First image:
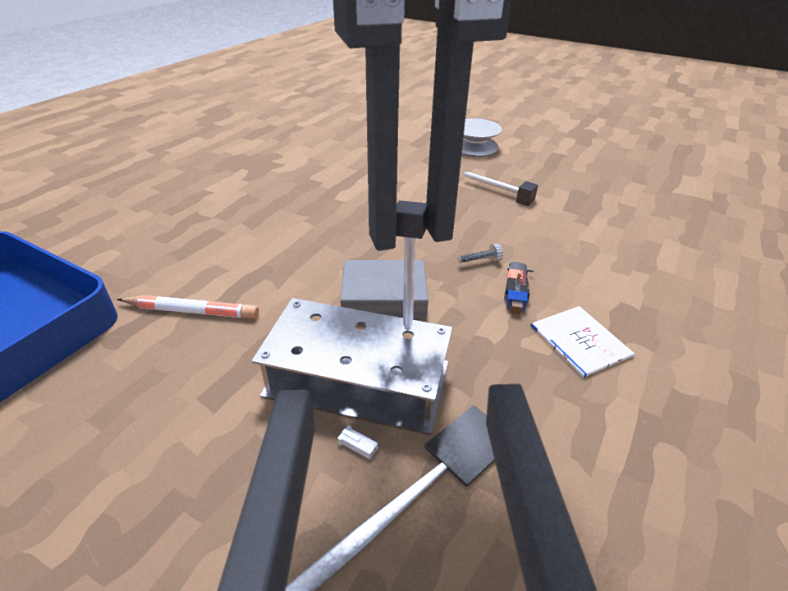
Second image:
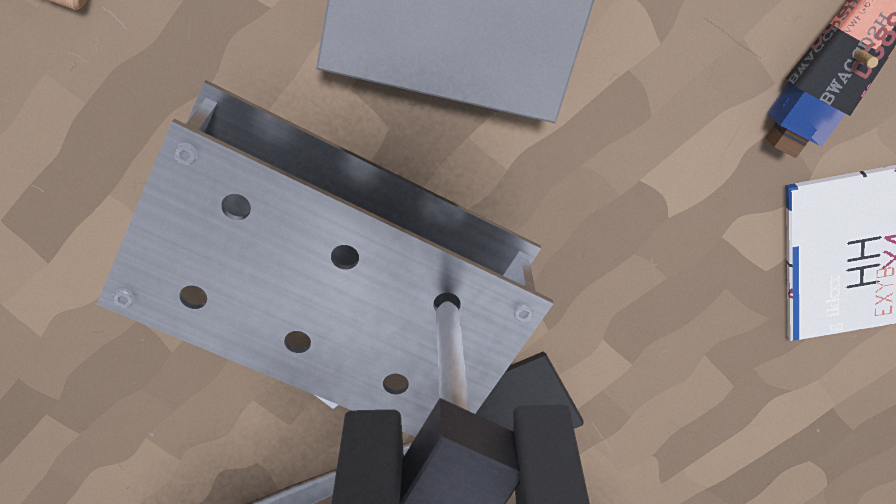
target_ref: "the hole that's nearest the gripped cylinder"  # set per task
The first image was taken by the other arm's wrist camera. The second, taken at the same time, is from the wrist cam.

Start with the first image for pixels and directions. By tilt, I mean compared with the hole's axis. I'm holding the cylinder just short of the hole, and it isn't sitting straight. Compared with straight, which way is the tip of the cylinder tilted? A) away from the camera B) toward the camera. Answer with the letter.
B

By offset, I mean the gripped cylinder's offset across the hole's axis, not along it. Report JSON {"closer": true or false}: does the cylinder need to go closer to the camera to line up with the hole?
{"closer": true}

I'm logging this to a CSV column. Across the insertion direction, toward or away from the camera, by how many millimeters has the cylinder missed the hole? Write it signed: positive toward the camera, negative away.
-1.2

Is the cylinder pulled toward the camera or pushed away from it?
pushed
